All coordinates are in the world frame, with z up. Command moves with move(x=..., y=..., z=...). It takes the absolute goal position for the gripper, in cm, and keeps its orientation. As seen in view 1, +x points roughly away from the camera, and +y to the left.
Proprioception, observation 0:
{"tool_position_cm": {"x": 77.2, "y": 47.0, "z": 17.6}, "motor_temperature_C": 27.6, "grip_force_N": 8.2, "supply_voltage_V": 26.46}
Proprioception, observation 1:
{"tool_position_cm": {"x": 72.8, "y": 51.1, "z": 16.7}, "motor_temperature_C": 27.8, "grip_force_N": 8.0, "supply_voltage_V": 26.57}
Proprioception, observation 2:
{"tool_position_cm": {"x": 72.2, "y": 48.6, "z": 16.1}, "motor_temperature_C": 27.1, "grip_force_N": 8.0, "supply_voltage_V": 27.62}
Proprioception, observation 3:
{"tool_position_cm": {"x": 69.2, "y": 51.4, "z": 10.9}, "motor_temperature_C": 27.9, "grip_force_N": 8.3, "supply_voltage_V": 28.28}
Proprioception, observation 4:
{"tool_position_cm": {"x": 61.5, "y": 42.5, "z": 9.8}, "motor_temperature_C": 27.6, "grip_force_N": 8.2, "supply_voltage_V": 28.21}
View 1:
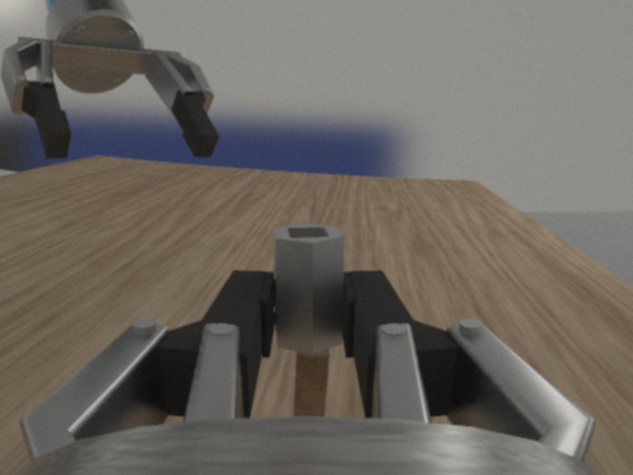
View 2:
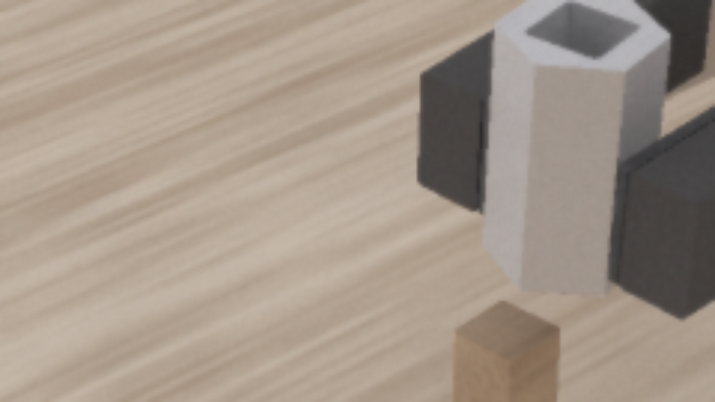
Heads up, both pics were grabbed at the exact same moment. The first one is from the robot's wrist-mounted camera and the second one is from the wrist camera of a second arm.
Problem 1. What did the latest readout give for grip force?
8.2 N
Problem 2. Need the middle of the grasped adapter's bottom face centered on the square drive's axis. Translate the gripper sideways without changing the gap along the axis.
move(x=62.3, y=42.3, z=9.8)
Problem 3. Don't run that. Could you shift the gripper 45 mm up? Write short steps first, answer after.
Now at {"x": 61.5, "y": 42.5, "z": 9.8}
Move by {"x": 0.0, "y": 0.0, "z": 4.5}
x: 61.5 + 0.0 = 61.5
y: 42.5 + 0.0 = 42.5
z: 9.8 + 4.5 = 14.3
Answer: move(x=61.5, y=42.5, z=14.3)
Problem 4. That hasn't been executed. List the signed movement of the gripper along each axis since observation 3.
{"x": -7.7, "y": -8.9, "z": -1.1}
